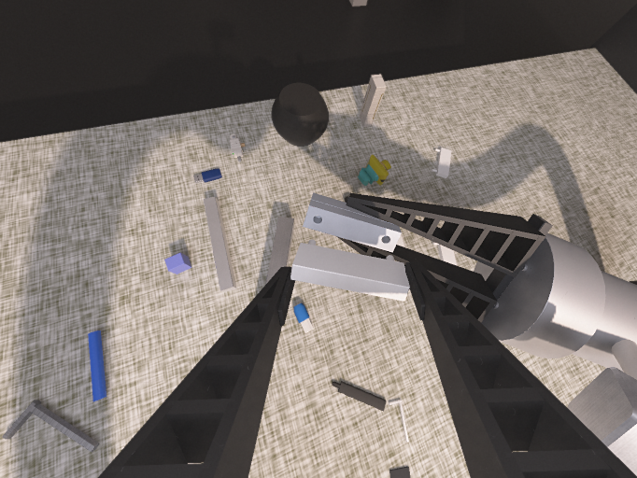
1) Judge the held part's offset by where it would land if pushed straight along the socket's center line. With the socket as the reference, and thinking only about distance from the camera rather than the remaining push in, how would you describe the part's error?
Further from the camera than the target
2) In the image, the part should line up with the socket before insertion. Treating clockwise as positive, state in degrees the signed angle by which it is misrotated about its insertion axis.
-7°
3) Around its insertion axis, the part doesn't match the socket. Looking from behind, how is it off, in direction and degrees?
Counter-clockwise by 7°
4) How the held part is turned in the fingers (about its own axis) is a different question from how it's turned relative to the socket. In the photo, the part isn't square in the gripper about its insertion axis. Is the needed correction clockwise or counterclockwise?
Counterclockwise
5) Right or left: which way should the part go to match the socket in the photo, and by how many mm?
Right, 1.0 mm
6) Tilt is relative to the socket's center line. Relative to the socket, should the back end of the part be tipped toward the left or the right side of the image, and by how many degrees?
Toward the right side, 2 degrees
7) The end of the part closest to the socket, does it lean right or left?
It leans right.
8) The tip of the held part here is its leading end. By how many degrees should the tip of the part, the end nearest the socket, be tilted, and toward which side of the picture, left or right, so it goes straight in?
2° to the left
